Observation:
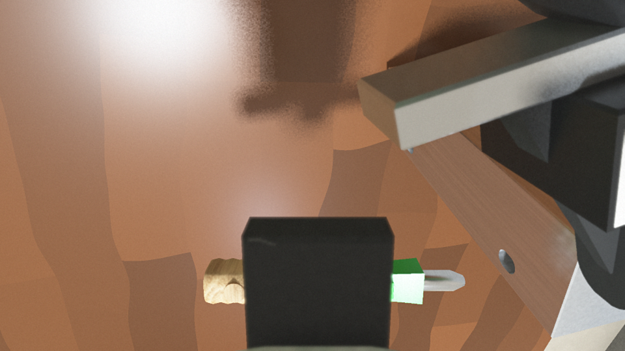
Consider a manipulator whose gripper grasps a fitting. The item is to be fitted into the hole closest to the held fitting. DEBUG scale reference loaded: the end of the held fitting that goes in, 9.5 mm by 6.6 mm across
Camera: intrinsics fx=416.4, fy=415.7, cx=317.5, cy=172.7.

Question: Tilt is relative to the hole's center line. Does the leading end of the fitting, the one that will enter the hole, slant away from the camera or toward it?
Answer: toward

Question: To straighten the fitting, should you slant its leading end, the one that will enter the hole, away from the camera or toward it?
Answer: away

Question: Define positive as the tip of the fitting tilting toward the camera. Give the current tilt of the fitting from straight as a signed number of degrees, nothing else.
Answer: 4

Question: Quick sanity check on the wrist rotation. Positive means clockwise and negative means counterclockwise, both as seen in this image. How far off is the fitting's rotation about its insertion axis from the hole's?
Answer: -18°

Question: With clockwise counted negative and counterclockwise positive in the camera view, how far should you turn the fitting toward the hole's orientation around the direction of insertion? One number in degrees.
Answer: -18°

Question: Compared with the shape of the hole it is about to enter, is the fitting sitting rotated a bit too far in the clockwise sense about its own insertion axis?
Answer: No

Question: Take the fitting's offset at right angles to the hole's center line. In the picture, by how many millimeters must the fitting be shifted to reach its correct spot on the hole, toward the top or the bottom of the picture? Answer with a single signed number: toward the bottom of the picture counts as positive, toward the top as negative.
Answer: -3 mm

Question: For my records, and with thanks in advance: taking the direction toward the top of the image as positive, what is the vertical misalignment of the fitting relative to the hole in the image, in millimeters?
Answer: -3 mm

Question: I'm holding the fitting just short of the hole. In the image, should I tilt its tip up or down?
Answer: Up

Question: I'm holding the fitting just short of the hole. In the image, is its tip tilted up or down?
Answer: Down

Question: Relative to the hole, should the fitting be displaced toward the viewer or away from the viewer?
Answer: Away from the viewer

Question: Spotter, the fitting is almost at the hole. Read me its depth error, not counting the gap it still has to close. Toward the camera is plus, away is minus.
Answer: +4 mm
